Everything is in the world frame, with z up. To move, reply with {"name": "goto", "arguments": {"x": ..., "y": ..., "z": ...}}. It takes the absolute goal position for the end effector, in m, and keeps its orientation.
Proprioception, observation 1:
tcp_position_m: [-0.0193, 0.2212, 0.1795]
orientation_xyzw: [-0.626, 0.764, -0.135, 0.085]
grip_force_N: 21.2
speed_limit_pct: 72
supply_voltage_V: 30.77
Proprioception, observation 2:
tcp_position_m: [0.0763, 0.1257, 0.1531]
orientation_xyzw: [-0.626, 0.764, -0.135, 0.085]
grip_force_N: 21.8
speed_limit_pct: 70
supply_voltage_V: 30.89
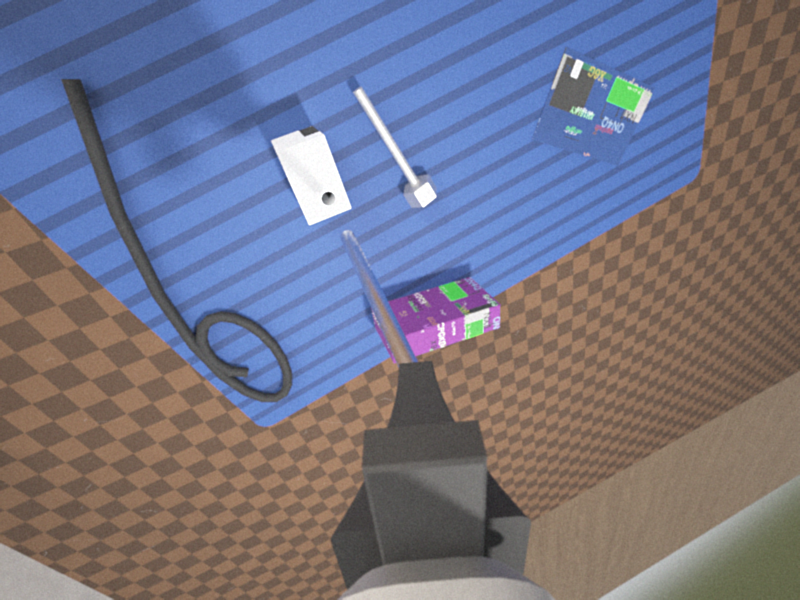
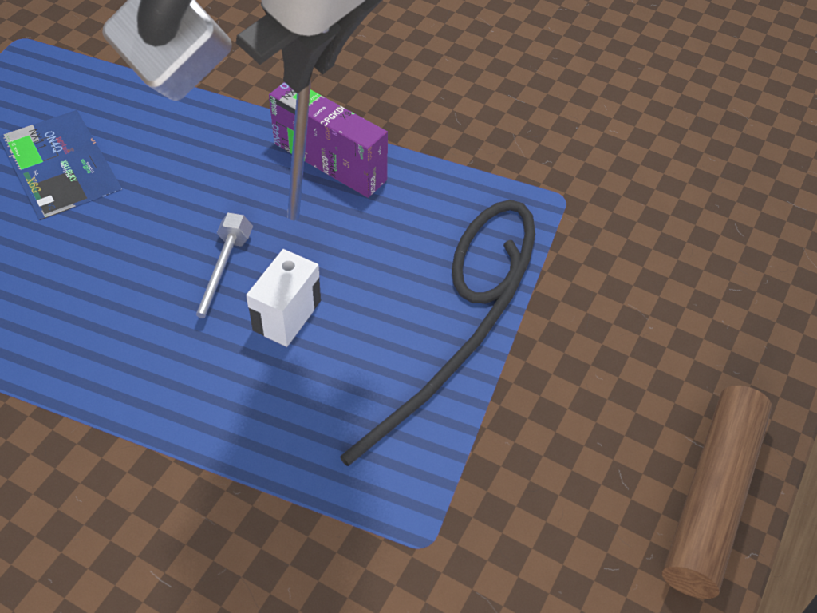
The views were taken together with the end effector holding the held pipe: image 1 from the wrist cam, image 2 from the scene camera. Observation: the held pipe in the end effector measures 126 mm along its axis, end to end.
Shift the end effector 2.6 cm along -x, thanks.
{"name": "goto", "arguments": {"x": 0.0503, "y": 0.1257, "z": 0.1531}}

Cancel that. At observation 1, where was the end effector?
[-0.0193, 0.2212, 0.1795]
